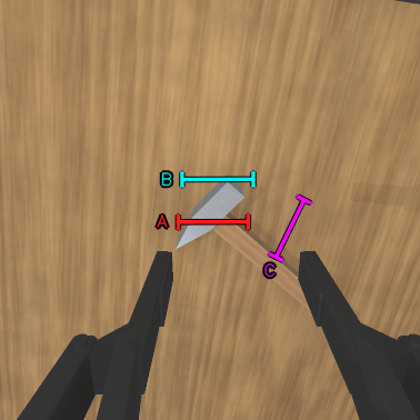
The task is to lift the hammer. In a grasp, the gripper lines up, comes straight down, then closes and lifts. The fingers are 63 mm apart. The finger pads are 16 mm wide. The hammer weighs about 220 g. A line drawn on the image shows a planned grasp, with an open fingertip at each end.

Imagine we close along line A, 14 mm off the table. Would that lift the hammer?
Yes.
